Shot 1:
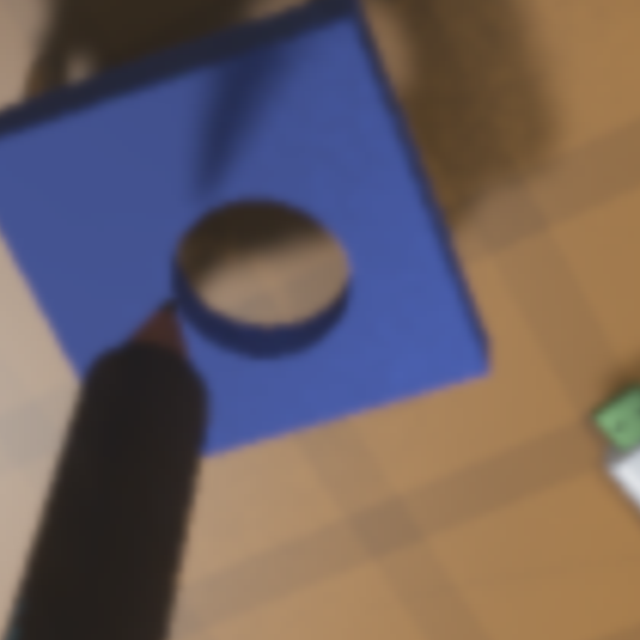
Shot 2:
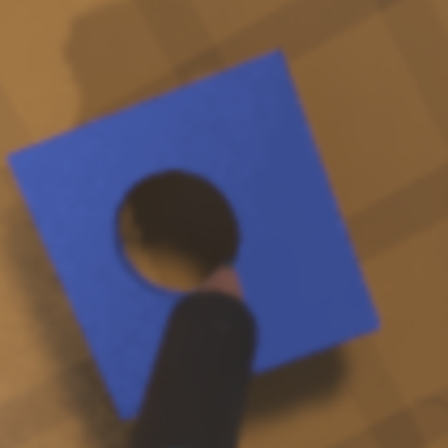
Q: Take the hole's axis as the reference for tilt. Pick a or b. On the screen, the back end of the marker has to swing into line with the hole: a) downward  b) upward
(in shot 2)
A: b

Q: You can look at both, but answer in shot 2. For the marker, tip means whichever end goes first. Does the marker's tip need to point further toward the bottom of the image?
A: Yes

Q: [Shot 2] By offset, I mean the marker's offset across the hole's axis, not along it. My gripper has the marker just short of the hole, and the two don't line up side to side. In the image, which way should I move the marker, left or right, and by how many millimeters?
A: Left, 9.4 mm

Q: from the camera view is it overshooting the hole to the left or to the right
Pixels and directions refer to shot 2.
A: to the right

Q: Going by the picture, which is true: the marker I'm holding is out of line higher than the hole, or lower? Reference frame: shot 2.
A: lower
